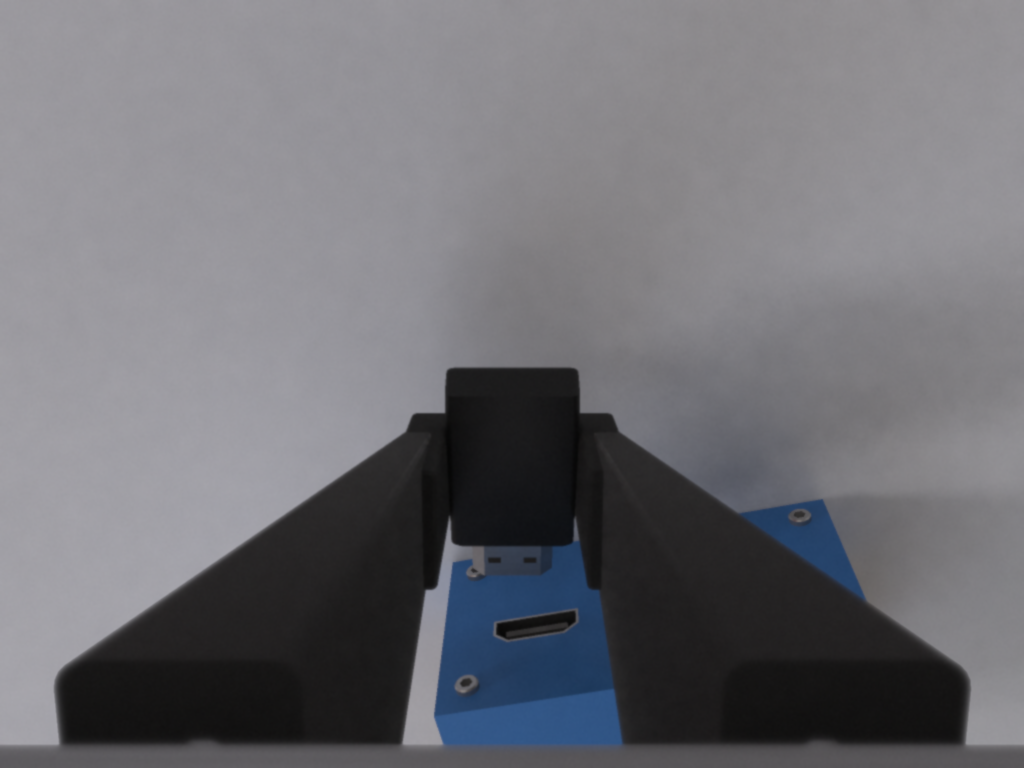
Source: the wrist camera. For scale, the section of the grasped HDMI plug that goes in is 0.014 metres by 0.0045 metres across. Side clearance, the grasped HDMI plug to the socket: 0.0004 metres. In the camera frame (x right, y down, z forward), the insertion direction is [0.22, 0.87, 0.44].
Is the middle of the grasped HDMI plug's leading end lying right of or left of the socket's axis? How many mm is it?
1.2 mm left

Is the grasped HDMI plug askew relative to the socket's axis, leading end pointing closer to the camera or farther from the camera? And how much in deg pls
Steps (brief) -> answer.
If it were straight, the grasped HDMI plug would be seen about 55° from end-on
It's seen about 41° from end-on
Its tail end leans 55 - 41 = 14° closer to the camera, so its leading end points farther from the camera
Answer: 14° farther

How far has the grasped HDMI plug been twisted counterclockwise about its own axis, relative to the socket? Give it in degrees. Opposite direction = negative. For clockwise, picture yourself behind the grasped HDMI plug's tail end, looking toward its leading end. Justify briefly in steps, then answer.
Across its leading end, its midline runs from (473, 566) to (551, 566)
Matched to the socket, that would run from (473, 566) to (551, 566)
So it's rolled about 0°
Answer: 0

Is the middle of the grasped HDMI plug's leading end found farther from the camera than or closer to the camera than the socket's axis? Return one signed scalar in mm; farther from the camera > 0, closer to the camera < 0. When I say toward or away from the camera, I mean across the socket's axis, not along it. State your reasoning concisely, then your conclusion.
Leading end at (512, 566), socket at (535, 626)
Gap along the axis ≈ 11.5 mm
Pushed straight in, it lands at (526, 617)
Its miss has a component of 11.5 px farther from the camera
Scale that way ≈ 3.5 px/mm
Offset = 11.5 / 3.5 = 3.3 mm
Answer: 3.3

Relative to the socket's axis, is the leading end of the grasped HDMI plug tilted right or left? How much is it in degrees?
10° left

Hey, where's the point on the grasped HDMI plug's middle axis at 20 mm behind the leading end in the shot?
(512, 486)

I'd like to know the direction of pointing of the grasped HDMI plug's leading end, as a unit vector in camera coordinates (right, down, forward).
[0.00, 0.78, 0.63]

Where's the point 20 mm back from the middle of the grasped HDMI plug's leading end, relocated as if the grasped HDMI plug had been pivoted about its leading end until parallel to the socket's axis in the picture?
(486, 472)
